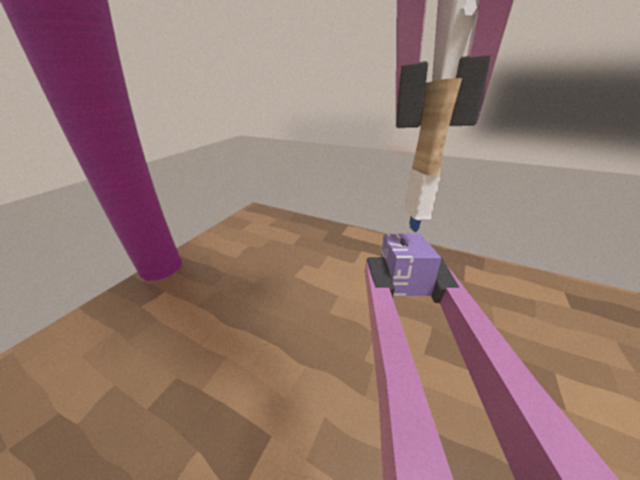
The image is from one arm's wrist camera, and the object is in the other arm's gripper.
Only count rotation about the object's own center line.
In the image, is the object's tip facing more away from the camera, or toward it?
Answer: away
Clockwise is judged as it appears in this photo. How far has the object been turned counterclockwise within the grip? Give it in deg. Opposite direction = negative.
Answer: 26
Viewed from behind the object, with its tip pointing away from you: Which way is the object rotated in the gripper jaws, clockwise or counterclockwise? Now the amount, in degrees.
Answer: counterclockwise, 26°
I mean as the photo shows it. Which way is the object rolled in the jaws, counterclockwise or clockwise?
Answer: counterclockwise
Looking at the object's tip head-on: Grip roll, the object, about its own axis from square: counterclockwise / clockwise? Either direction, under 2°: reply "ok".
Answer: clockwise
